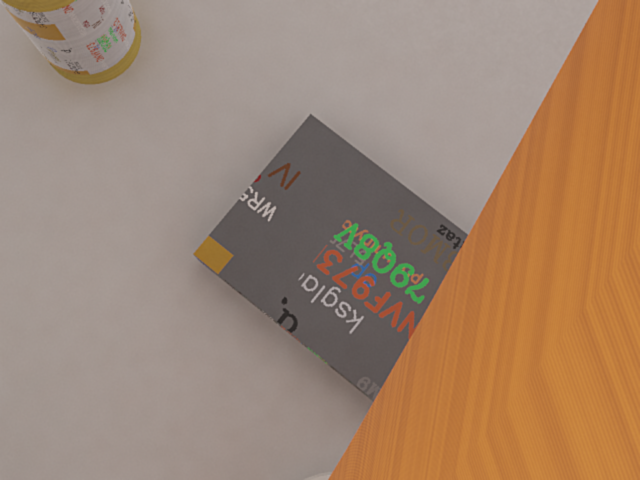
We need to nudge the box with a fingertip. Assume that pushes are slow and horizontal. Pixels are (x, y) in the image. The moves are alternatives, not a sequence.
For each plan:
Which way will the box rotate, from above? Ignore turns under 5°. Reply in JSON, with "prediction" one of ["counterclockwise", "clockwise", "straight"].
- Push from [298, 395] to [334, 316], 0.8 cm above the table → {"prediction": "straight"}
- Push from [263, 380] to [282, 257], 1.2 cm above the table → {"prediction": "clockwise"}
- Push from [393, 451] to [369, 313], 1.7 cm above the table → {"prediction": "counterclockwise"}
